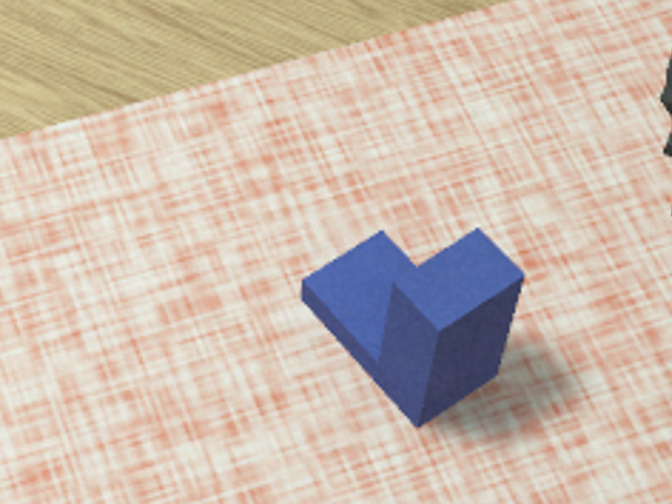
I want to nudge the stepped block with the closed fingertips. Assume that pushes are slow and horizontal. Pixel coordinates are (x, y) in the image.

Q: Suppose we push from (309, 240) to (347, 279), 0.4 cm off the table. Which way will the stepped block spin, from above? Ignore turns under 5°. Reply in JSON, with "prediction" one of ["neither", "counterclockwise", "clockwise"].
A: {"prediction": "neither"}
